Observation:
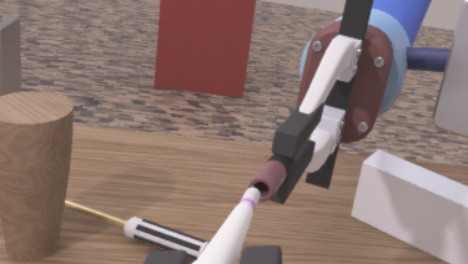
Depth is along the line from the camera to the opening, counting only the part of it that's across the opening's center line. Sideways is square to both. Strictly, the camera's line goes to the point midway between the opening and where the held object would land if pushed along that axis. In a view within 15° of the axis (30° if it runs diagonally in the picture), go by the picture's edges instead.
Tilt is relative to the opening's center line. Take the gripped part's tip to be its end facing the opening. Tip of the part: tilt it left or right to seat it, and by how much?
Right by 5.0°
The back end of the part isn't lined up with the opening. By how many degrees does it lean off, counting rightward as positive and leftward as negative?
+5.0°
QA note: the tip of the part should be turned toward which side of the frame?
Right
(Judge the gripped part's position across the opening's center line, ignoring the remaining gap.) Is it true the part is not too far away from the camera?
Yes
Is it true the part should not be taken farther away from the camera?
No
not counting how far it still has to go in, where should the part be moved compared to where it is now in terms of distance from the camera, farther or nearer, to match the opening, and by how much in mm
farther, 1 mm
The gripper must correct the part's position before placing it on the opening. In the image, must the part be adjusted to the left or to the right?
To the right
